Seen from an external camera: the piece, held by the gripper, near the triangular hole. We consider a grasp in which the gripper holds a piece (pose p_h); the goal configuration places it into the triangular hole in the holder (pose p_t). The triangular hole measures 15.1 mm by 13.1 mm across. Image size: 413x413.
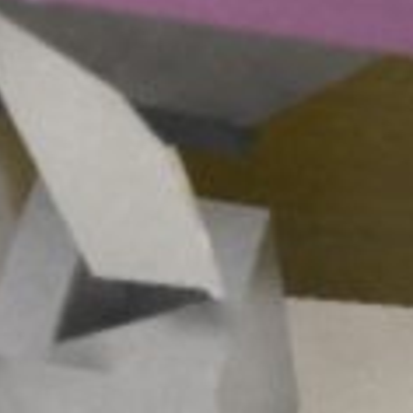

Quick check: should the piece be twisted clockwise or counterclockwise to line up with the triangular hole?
counterclockwise
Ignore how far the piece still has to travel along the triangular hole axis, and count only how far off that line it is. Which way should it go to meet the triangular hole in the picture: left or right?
Left
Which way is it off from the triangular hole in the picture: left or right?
Right
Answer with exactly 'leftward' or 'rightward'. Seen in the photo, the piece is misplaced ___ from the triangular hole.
rightward
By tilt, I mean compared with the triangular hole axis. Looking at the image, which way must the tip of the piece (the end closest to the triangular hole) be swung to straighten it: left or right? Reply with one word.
left
